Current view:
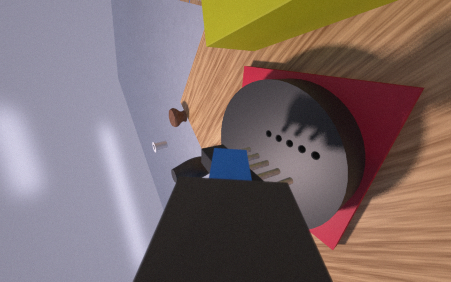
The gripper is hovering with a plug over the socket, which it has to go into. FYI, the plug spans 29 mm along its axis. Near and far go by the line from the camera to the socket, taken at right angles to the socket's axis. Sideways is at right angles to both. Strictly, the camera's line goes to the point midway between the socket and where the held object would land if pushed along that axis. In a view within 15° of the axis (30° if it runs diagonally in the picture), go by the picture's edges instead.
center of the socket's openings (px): [289, 143]
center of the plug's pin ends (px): [267, 162]
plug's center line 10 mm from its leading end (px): [251, 167]
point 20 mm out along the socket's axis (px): [267, 152]
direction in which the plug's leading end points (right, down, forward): [0.88, -0.16, 0.45]
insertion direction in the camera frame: [0.80, -0.22, 0.56]
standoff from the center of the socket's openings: 21.1 mm
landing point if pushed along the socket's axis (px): [290, 152]
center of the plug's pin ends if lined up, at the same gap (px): [265, 152]
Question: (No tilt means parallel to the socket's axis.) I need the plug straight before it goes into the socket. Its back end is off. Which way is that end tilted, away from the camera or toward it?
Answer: Away from the camera.
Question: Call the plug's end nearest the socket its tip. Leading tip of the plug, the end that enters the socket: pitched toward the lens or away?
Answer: Toward the lens
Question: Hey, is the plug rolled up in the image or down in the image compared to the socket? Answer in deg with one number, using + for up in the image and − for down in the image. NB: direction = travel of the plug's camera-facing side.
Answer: 1
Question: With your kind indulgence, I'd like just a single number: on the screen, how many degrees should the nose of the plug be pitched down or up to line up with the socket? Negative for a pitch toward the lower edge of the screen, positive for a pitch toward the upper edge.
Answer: +6°
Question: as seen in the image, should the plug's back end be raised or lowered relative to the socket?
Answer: it should be lowered.
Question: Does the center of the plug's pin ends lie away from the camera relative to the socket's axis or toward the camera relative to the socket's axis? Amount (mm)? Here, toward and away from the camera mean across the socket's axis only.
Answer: away, 2.0 mm
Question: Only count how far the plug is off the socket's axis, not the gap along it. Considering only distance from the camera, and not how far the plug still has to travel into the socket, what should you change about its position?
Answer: Move it closer to the camera
